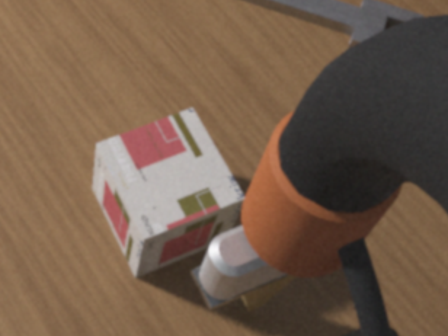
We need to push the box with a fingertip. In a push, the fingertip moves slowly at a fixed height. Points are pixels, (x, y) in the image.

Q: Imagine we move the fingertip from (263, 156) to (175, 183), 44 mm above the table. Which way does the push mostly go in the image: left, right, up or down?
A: left

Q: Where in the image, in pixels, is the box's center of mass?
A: (163, 193)

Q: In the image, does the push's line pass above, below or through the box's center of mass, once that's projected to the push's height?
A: Through it

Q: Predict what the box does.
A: It slides along with almost no turn.
